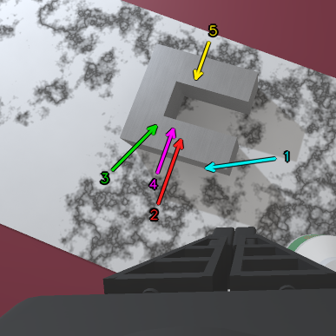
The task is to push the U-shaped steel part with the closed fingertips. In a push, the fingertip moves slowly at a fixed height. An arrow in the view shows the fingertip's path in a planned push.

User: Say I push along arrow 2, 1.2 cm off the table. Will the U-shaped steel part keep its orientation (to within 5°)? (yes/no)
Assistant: yes
